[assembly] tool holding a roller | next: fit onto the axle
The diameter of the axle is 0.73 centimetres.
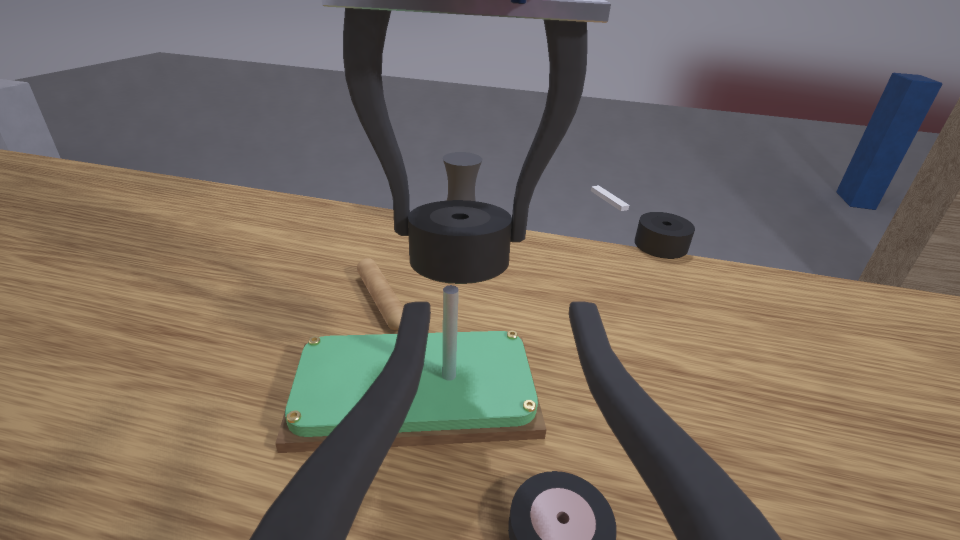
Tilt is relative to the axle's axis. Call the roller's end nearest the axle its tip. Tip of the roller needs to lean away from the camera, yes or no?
Yes

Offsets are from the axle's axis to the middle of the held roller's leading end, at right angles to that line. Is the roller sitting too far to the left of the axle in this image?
No
